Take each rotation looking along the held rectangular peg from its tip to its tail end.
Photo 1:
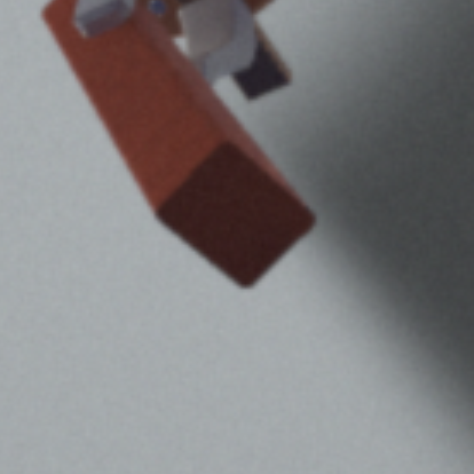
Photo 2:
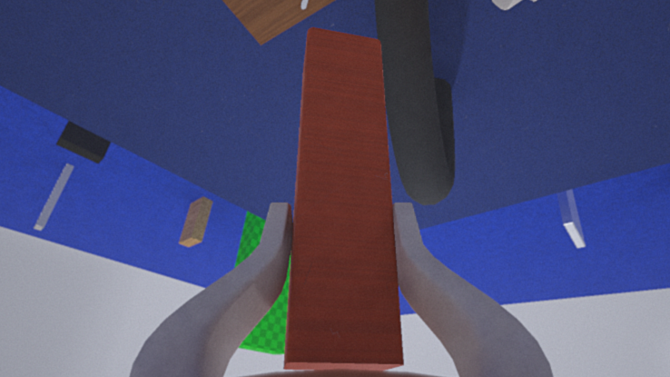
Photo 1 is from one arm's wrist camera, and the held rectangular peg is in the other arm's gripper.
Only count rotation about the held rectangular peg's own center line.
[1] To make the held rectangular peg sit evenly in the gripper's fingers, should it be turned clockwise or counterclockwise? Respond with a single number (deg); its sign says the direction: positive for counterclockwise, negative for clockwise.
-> -11
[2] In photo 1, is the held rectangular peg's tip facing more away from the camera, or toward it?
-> toward
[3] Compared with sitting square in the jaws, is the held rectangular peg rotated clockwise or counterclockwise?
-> counterclockwise
